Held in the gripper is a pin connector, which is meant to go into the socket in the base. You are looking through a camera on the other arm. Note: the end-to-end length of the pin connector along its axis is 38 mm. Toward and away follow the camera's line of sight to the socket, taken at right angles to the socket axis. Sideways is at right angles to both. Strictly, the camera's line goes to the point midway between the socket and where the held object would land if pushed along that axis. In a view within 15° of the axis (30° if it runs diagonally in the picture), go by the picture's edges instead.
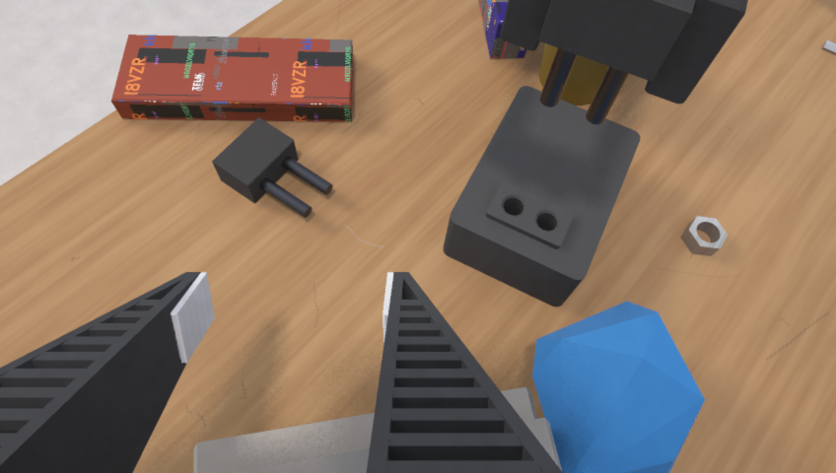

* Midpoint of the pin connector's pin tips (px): [571, 108]
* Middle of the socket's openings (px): [530, 213]
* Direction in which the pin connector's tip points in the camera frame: [-0.08, 0.48, 0.87]
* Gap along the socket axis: 53.5 mm
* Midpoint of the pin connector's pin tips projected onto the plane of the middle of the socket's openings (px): [524, 213]

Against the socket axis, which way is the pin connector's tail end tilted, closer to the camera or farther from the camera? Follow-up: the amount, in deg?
3° farther

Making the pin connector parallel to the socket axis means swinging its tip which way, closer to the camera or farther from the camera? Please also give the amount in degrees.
3° farther

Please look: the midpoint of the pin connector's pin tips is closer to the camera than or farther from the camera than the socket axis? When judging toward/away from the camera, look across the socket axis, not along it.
Closer

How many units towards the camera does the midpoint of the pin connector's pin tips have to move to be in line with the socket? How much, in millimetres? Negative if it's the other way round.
-1.3

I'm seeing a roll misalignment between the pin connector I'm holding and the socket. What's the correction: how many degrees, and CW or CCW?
3° CW
